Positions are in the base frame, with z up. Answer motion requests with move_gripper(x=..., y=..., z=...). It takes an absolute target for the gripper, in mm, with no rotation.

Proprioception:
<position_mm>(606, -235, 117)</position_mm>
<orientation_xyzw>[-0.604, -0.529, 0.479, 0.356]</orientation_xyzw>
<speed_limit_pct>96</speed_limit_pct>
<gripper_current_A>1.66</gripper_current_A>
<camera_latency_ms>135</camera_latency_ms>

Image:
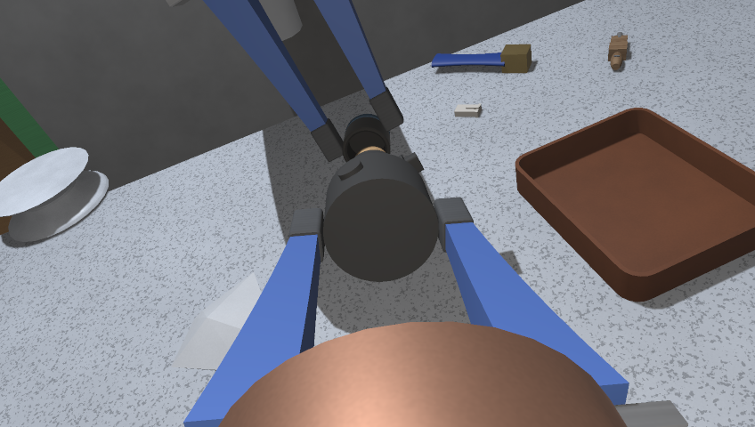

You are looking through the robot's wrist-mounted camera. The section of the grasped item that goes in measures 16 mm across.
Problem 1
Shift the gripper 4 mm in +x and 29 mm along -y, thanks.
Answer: move_gripper(x=610, y=-264, z=117)
